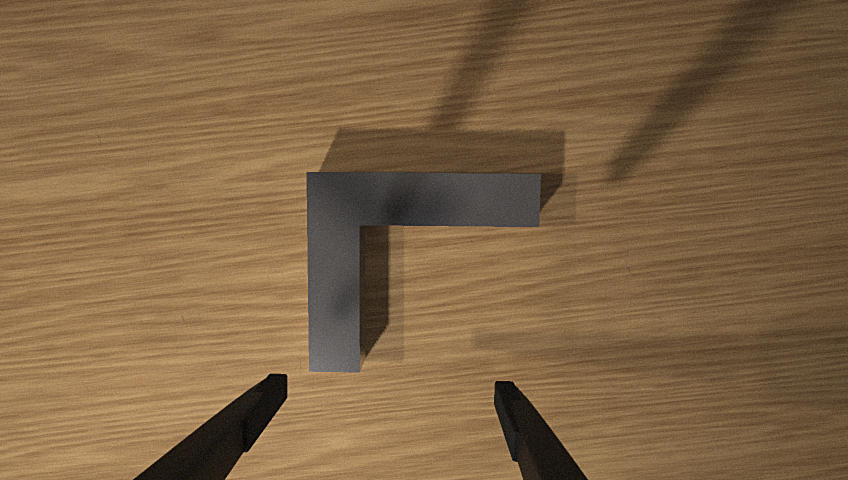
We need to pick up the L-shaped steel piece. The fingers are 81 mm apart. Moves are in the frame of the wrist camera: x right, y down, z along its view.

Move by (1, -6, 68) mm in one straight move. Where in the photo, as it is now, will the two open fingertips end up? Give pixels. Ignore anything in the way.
(328, 333) and (475, 338)

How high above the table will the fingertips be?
11 mm

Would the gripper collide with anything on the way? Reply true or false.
true

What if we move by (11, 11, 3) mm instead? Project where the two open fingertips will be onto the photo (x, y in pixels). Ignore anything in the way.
(318, 411) and (520, 418)

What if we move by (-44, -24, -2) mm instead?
(172, 325) and (381, 332)

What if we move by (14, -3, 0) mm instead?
(323, 378) and (529, 385)

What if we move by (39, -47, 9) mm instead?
(389, 265) and (585, 271)

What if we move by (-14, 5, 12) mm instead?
(264, 387) and (456, 394)

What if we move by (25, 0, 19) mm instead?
(358, 371) and (544, 377)
